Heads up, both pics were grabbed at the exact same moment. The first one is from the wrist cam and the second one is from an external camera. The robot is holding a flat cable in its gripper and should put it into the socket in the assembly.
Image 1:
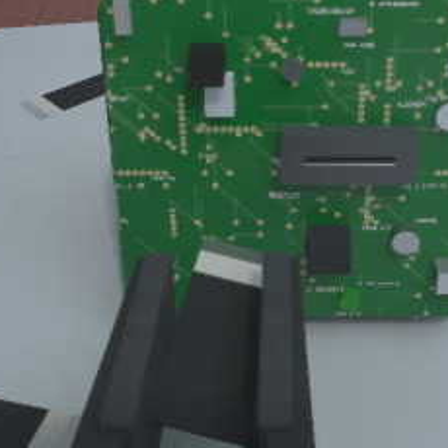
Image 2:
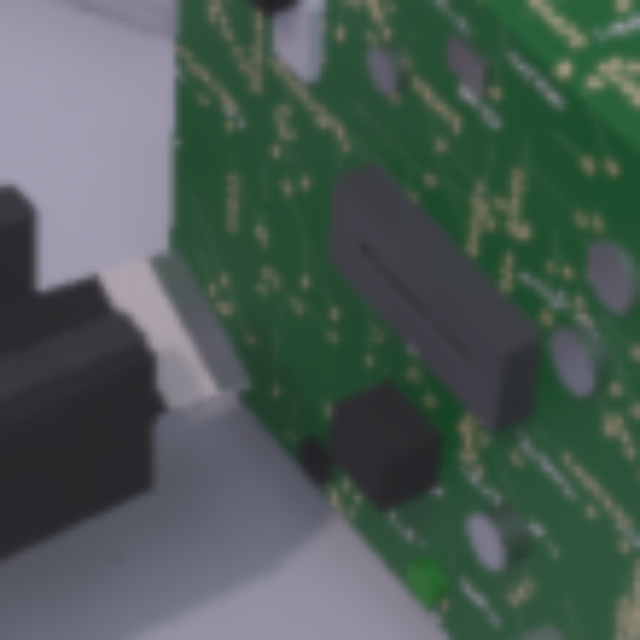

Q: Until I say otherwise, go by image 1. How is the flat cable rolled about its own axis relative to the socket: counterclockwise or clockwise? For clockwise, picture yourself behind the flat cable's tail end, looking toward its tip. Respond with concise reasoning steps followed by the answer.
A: Across its tip, its midline runs from (204, 238) to (289, 260)
Matched to the socket, that would run from (204, 246) to (289, 253)
So it's rolled about 12° clockwise
Final answer: Clockwise

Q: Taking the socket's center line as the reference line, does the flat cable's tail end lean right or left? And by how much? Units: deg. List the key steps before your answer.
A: Tip at (246, 249)
30 mm back along its center line: (218, 365)
If it were straight, that would be at (237, 366)
The difference has a component of 18.9 px left
At about 5.52 px/mm, that's 18.9 / 5.52 = 3.4 mm
Its tail end leans asin(3.4 / 30) = 7° that way, so its tip points right
Final answer: Left, 7°

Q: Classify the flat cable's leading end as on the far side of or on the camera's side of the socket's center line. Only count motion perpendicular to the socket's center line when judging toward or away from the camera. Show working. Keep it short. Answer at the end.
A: Image 1: tip at (246, 249), socket at (349, 160)
Image 2: tip at (214, 317), socket at (413, 304)
Let g be the gap along the axis, d the offset away from image 1's camera, and s the offset to the right in image 1
s ≈ -23.9 mm
In image 1 it looks 15.7 mm out along the axis: 0.56 g + 0.82 d + 0.11 s = 15.7
In image 2 it looks 21.0 mm out along the axis: 0.9 g + 0.33 d - 0.3 s = 21.0
Solving: g = 9.6 mm, d = 15.8 mm
Final answer: Far side

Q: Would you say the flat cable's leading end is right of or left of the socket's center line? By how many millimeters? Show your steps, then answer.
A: Tip at (246, 249), socket at (349, 160)
Gap along the axis ≈ 9.7 mm
Pushed straight in, it lands at (249, 220)
Its miss has a component of 102.2 px left
Scale that way ≈ 4.27 px/mm
Offset = 102.2 / 4.27 = 23.9 mm
Final answer: Left, 23.9 mm

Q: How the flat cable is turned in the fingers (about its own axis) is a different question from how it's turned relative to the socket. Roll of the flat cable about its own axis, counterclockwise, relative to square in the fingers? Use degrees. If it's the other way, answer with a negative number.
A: -12
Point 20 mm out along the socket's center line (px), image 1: (358, 218)
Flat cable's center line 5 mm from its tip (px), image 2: (173, 329)
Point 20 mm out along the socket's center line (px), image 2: (254, 371)
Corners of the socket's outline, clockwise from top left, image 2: (360, 242), (468, 357), (467, 368), (359, 253)
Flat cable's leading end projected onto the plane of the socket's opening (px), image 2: (287, 286)

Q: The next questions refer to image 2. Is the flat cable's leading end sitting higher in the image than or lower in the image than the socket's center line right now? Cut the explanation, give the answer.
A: Higher

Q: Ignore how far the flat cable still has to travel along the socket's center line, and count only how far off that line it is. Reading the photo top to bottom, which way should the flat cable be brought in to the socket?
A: Toward the bottom

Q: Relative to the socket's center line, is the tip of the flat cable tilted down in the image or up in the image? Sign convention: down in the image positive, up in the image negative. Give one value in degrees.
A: +5
